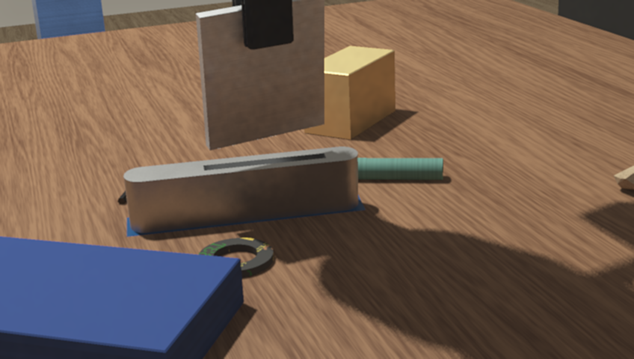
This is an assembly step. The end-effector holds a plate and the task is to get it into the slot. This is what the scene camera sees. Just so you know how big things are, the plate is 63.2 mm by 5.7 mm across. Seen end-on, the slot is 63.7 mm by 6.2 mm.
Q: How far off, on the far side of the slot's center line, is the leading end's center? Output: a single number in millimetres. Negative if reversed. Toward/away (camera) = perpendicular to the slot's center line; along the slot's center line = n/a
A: 0
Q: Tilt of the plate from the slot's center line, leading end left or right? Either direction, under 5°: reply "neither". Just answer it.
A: neither
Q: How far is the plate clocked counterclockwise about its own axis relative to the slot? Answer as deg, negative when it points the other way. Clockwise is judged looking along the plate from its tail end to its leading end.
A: 14
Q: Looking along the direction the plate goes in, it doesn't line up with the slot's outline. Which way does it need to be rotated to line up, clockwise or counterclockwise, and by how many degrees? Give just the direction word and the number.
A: clockwise 14
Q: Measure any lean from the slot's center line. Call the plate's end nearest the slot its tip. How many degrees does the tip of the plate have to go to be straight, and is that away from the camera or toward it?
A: 6°, toward the camera
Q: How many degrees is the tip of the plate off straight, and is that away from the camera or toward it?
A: 6°, away from the camera
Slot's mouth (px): [265, 161]
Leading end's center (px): [266, 134]
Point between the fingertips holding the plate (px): [264, 40]
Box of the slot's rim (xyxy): [203, 153, 326, 170]
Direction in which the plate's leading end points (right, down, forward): [0.01, 0.84, 0.54]
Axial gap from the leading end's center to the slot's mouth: 15 mm
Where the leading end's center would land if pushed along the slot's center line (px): [267, 161]
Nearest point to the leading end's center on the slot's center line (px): [263, 135]
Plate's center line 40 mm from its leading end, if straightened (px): [262, 61]
